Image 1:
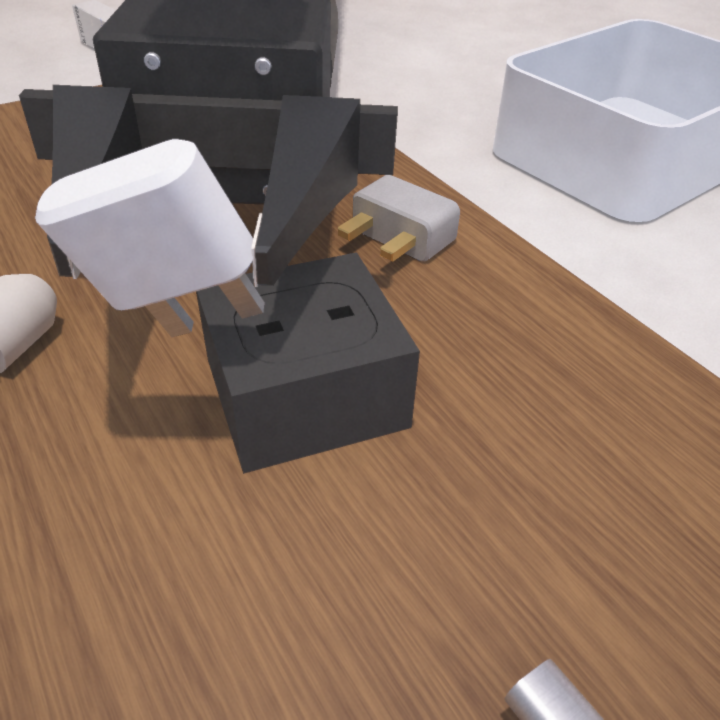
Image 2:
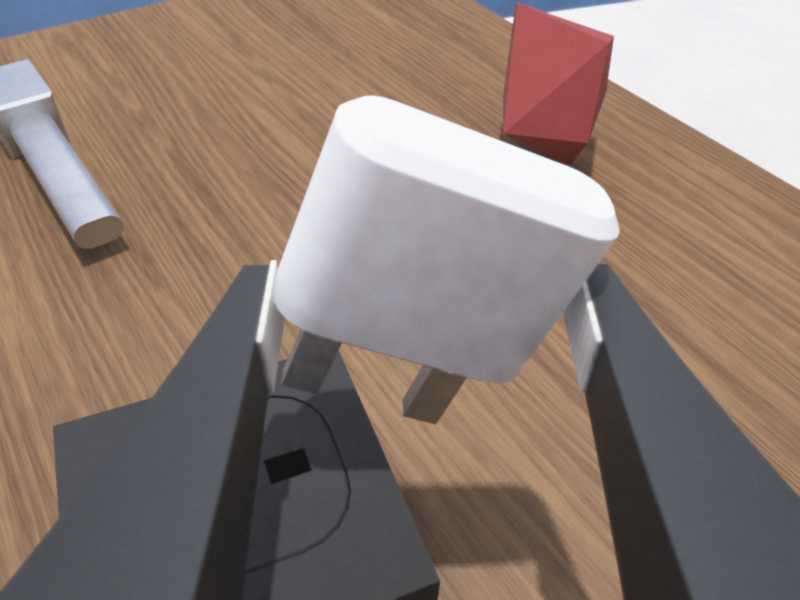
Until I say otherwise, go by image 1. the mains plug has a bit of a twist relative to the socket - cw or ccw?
cw
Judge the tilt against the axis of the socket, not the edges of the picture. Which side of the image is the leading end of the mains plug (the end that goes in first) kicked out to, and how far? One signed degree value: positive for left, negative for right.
-22°
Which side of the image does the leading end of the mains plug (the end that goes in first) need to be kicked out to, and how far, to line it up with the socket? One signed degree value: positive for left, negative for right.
22°
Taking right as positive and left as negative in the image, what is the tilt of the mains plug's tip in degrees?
22°
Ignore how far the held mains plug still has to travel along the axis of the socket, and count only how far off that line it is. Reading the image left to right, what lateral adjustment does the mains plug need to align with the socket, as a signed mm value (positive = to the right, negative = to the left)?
+24.6 mm
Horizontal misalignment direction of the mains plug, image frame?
left
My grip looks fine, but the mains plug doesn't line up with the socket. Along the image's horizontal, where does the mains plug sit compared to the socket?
To the left of it.
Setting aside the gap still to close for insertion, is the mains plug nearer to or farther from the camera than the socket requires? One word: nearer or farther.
nearer
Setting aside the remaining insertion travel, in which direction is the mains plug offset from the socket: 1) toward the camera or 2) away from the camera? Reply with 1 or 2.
1
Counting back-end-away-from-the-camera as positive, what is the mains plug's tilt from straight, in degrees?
-3 degrees
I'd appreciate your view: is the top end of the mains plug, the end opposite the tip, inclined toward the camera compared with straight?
Yes
